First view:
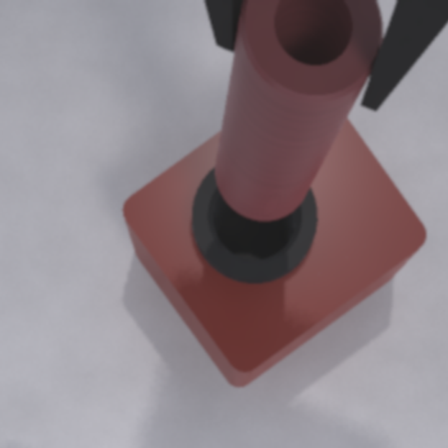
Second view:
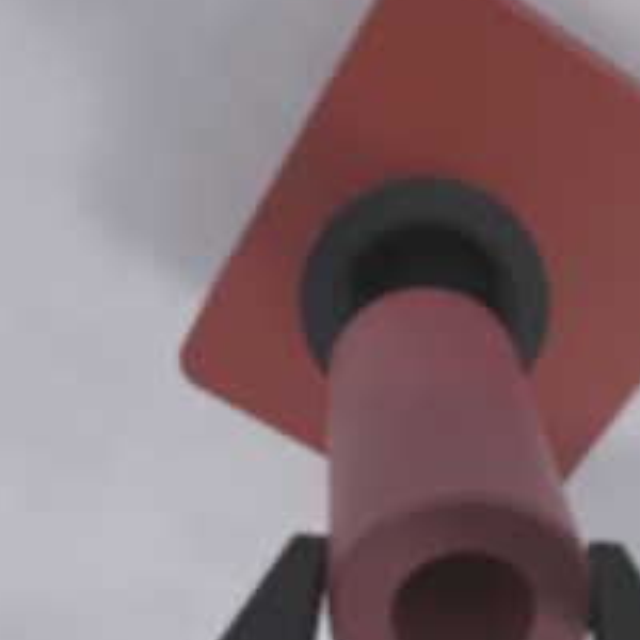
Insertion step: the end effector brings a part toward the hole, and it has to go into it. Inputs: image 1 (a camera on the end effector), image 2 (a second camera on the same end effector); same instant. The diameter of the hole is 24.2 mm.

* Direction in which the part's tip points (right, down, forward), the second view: [-0.09, -0.47, 0.88]
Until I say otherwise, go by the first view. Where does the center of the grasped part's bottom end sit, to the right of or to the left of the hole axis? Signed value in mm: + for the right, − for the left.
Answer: 0.0
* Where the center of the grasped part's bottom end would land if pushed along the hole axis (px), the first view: [254, 216]
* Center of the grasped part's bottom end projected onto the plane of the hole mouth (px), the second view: [424, 309]
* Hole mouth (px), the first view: [255, 216]
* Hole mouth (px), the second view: [424, 308]
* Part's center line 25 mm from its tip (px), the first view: [281, 117]
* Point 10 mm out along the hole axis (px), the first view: [257, 201]
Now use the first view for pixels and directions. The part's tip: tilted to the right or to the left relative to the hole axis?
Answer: Left
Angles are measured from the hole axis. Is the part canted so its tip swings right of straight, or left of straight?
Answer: Left
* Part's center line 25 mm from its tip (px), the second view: [438, 469]
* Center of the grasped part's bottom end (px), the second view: [423, 379]
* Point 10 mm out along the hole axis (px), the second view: [424, 332]
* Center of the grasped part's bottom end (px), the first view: [263, 171]
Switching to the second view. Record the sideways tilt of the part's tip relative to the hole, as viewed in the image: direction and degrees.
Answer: Left, 4°
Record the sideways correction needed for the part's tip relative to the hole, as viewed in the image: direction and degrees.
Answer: Right, 4°
